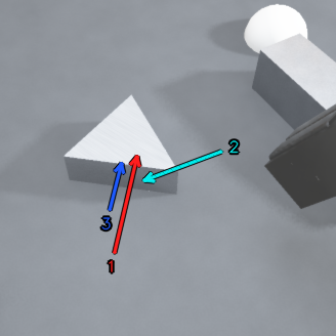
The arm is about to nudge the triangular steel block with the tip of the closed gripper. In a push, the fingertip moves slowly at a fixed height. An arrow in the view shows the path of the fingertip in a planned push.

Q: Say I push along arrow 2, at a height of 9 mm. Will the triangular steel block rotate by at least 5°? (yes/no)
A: yes
